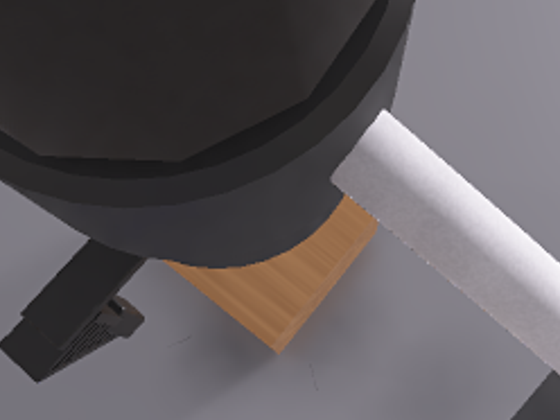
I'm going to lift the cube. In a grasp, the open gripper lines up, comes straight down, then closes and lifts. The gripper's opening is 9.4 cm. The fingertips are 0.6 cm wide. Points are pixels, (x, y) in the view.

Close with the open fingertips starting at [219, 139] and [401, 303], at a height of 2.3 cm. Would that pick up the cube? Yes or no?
Yes
